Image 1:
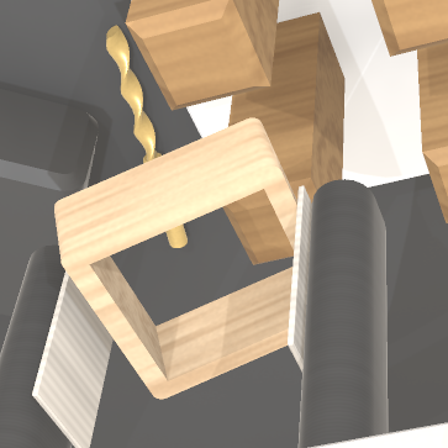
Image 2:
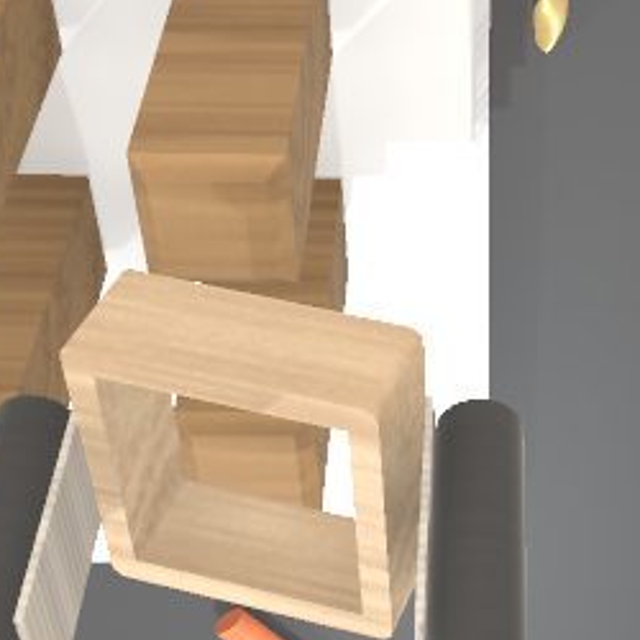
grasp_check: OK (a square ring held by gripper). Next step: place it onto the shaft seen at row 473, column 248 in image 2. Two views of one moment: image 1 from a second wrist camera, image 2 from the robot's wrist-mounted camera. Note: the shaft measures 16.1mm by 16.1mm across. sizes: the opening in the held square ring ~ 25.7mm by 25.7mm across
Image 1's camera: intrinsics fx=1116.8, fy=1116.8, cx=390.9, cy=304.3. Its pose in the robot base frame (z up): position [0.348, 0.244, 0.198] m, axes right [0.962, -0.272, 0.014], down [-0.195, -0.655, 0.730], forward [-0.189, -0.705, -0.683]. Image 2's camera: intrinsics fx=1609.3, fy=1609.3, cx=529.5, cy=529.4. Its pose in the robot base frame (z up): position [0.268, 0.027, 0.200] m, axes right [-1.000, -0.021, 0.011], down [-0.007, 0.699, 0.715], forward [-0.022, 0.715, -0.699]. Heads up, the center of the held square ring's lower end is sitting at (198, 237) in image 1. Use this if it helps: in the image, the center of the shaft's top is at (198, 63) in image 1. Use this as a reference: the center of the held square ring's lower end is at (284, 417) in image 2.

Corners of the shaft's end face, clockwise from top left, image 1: (142, 39), (221, 18), (252, 86), (176, 105)
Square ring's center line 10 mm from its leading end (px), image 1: (209, 278)
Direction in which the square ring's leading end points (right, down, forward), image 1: [-0.29, -0.63, 0.72]
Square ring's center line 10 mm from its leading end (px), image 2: (245, 481)
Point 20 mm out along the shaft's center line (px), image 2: (227, 598)
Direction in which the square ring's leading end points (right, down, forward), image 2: [0.28, -0.69, 0.67]
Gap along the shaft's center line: 13.3 mm
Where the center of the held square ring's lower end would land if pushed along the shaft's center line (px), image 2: (295, 336)
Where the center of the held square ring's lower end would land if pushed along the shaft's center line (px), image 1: (206, 179)

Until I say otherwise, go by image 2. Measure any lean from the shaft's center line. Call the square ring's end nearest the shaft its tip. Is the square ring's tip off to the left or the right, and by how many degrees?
The right, 17°

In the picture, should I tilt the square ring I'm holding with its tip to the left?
Yes

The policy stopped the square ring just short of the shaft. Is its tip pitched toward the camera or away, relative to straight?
Its tip is pitched toward the camera.

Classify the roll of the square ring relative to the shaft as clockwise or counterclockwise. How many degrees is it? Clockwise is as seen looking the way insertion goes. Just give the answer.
0°

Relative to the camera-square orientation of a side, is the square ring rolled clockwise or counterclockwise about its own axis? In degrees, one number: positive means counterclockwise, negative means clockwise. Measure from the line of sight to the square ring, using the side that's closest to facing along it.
27

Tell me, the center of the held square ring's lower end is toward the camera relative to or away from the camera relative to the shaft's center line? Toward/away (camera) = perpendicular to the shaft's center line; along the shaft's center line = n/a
Toward

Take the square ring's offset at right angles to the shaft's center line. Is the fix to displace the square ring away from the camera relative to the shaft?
Yes
